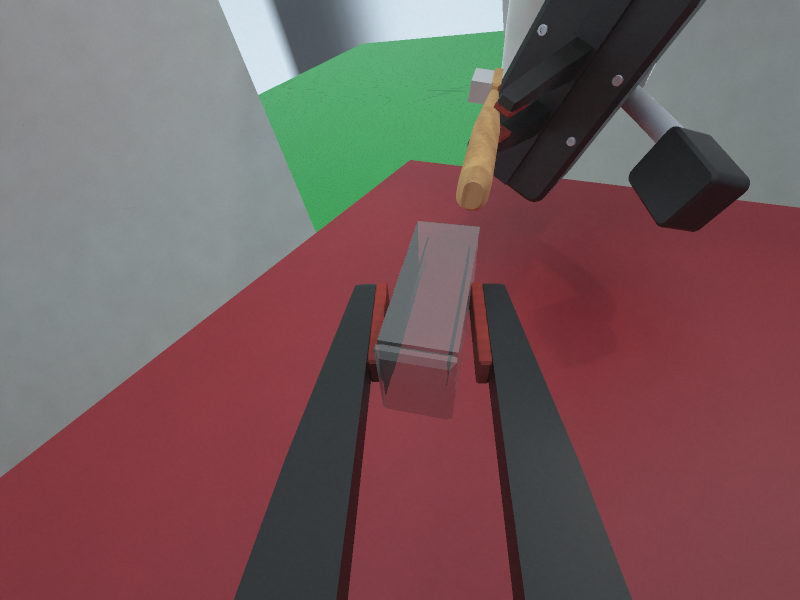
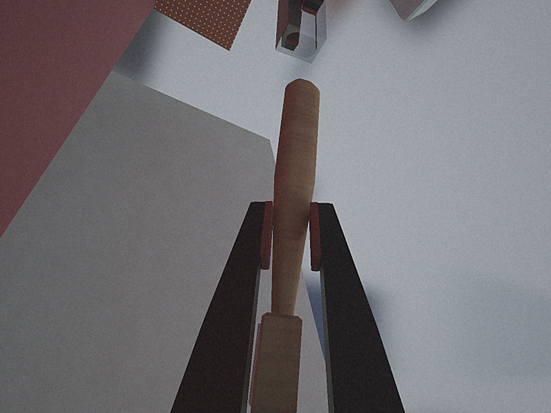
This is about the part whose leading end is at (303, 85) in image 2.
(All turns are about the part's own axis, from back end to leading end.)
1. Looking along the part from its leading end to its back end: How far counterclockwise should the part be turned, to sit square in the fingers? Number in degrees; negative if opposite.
-17
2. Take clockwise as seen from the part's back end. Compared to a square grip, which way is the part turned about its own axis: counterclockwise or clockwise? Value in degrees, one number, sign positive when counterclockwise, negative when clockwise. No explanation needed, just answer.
-17
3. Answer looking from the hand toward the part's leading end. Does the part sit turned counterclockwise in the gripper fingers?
no
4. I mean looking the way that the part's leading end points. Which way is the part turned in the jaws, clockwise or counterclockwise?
clockwise
